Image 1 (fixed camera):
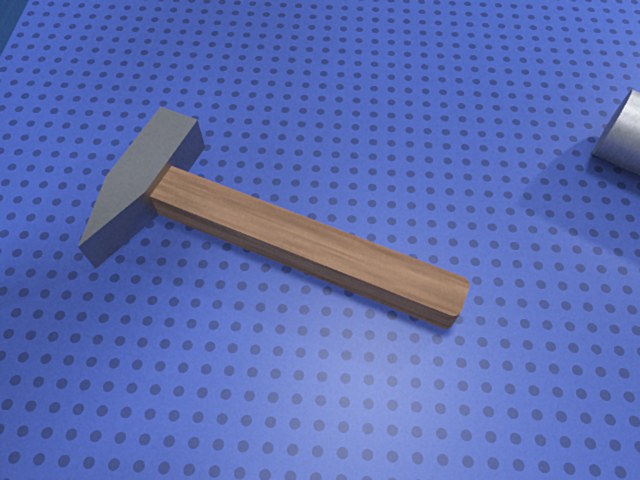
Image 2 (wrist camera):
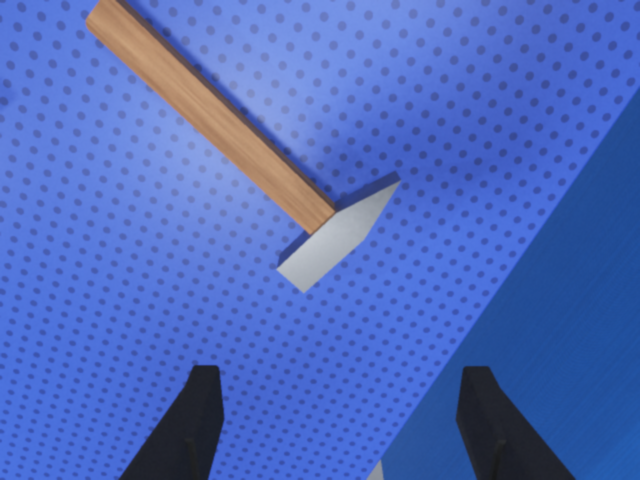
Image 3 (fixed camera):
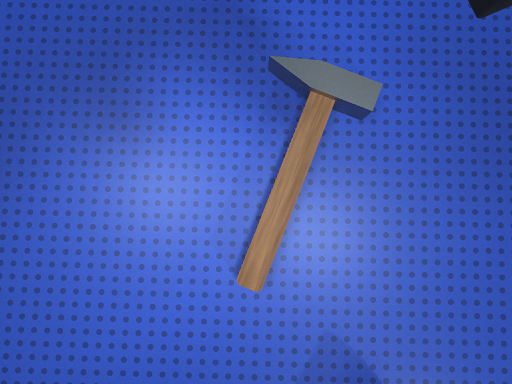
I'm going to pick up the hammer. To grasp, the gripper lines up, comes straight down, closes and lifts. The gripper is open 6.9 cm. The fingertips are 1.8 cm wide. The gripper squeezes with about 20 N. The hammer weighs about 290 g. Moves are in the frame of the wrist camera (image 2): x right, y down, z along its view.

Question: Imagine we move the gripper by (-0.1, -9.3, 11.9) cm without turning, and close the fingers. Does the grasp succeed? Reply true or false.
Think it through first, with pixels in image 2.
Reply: Open fingertips: (267, 152) and (391, 152)
Their height above the table: 0.8 cm
Way in: a finger hits the hammer at (254, 173).
Answer: false

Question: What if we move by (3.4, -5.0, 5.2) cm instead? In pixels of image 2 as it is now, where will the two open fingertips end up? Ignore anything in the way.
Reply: (332, 227) and (502, 228)
